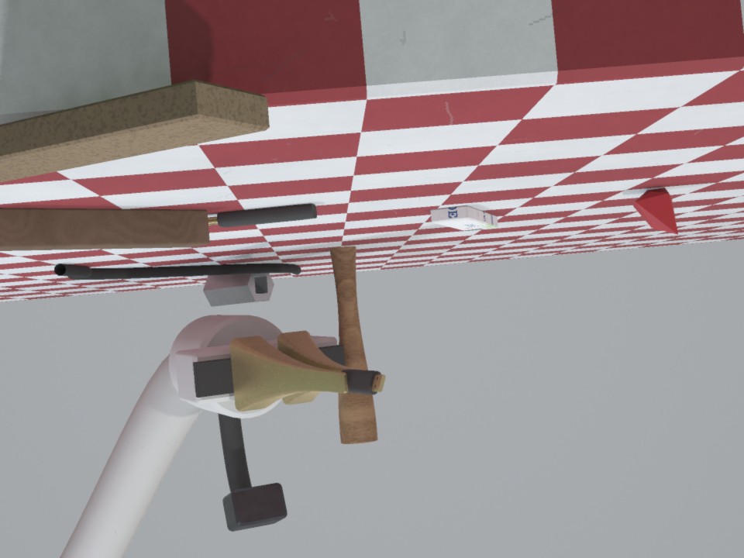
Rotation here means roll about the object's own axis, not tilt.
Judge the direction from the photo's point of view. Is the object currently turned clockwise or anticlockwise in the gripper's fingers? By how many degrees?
clockwise, 23°
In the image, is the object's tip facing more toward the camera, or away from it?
toward
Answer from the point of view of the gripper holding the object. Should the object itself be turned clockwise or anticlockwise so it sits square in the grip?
clockwise
